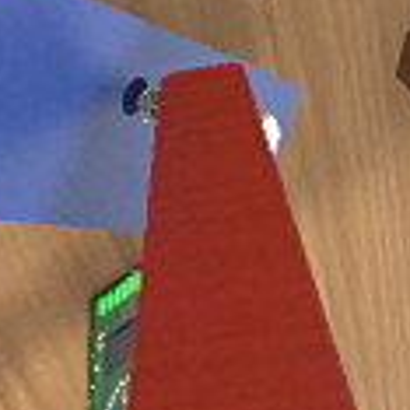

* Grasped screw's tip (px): [146, 103]
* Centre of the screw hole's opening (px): [135, 96]
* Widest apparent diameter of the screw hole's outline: 41 px
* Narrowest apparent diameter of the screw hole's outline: 23 px
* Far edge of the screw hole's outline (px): [145, 100]
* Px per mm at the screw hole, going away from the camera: 3.6
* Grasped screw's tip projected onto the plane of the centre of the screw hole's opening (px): [130, 96]
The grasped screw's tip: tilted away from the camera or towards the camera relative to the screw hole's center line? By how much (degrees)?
Can't tell exactly from this view: somewhere between 24° towards and 8° away. A closer look or another angle would help.
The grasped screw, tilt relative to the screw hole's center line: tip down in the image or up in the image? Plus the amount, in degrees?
Can't tell exactly from this view: probably between 11° up and 21° down. I'd look again from closer, or from another side.
